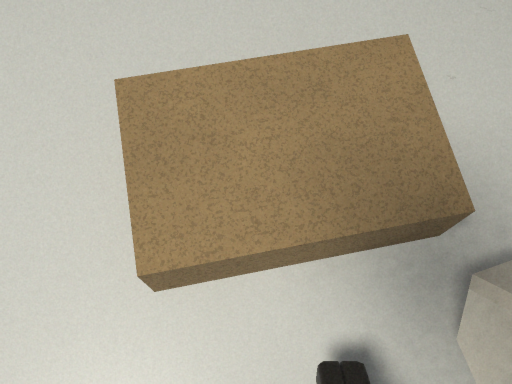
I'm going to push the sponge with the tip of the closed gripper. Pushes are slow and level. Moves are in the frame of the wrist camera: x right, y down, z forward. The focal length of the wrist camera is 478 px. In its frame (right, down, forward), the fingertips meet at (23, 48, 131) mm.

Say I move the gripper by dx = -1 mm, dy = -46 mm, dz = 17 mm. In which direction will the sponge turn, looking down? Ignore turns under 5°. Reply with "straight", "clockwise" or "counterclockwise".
counterclockwise
